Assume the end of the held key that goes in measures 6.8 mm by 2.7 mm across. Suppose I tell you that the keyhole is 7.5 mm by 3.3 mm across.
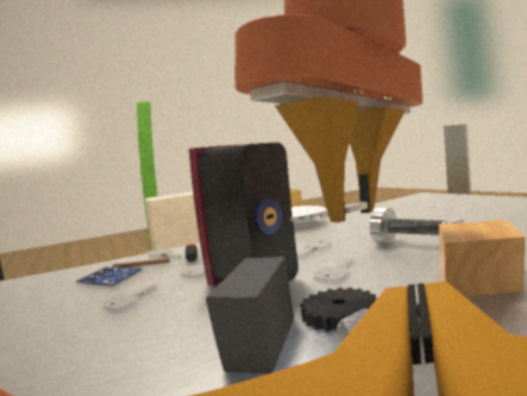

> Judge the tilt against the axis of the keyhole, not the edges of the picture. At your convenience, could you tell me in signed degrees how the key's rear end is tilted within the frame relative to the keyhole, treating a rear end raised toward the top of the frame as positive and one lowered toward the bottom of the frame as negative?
+11°
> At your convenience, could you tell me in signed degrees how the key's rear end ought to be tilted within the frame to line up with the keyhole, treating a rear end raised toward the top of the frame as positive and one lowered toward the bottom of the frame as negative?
-11°
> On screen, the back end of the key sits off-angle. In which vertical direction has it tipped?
Up
